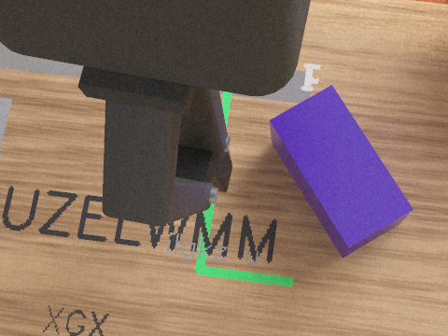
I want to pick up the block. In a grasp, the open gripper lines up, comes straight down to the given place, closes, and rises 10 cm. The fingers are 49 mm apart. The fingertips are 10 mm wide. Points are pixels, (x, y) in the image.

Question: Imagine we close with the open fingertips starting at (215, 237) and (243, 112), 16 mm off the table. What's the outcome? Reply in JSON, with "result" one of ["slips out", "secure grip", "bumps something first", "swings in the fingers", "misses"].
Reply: {"result": "misses"}
